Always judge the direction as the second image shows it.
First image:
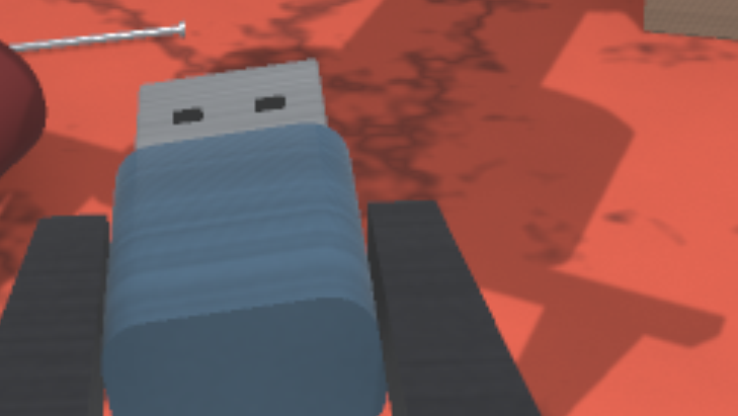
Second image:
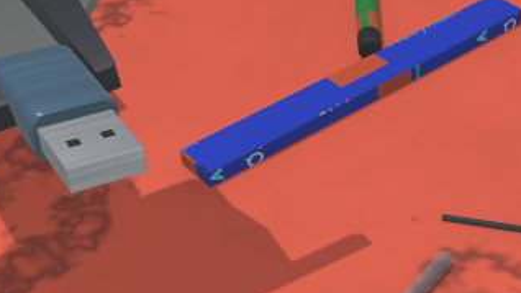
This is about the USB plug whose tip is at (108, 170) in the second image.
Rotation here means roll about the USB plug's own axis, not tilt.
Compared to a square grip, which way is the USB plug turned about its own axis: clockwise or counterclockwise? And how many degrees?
Clockwise, 7°
